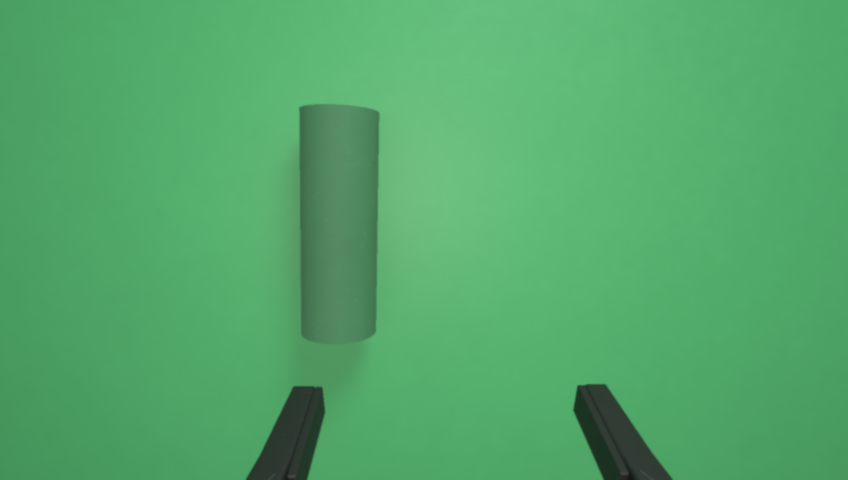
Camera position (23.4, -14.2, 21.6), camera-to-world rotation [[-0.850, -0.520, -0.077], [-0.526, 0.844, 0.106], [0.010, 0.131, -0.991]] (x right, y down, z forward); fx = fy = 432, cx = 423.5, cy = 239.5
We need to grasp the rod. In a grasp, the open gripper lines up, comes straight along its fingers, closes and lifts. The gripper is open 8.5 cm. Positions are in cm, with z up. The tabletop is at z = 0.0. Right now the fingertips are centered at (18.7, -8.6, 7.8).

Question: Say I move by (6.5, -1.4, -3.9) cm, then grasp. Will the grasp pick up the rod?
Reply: No
